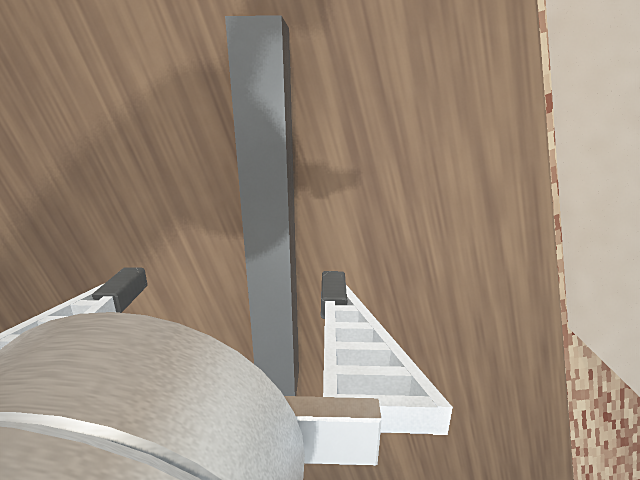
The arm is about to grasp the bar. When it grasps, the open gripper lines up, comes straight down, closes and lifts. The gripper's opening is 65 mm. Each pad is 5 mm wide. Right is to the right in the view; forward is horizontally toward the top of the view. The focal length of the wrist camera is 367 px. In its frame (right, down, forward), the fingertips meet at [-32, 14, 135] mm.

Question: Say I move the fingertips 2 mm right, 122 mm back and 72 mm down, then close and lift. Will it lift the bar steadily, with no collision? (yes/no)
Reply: yes

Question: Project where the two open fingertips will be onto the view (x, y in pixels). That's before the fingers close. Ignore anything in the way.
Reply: [231, 389] and [327, 392]

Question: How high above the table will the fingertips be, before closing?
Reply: 20 mm
